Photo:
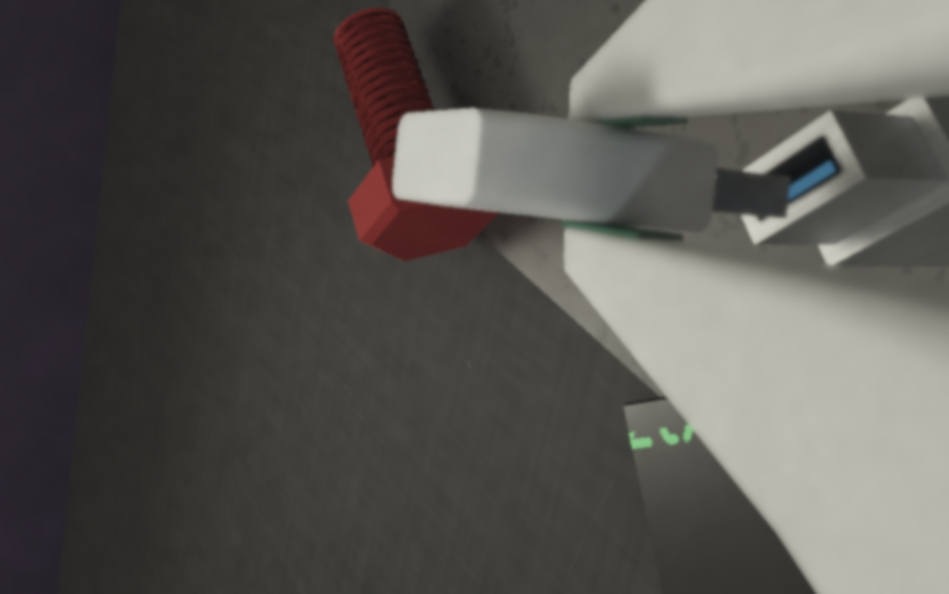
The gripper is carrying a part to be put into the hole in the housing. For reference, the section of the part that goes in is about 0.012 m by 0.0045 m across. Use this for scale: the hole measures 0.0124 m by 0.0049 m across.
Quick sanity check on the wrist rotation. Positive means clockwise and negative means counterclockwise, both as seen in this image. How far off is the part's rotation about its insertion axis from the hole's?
31°

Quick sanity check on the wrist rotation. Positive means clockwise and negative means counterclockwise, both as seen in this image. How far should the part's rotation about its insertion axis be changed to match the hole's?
-31°

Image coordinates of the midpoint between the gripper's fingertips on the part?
[582, 175]

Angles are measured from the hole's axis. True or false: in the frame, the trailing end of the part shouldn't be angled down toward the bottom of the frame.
False

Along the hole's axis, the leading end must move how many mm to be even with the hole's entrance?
7 mm

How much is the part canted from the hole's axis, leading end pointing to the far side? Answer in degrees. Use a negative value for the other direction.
-3

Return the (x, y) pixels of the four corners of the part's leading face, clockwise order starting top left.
[707, 174], [792, 177], [788, 218], [704, 212]

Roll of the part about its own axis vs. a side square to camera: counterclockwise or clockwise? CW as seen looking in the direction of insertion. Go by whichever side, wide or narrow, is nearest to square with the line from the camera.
Counterclockwise

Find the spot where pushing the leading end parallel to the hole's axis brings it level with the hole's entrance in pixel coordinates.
[791, 197]

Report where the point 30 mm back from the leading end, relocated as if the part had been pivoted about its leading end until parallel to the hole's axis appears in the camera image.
[523, 189]

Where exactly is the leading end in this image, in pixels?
[746, 195]

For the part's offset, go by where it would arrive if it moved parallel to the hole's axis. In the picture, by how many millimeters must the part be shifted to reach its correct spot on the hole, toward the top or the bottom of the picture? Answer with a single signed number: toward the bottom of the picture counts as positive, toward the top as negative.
-2 mm

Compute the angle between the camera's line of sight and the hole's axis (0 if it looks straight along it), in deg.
41°

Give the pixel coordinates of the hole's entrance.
[790, 179]
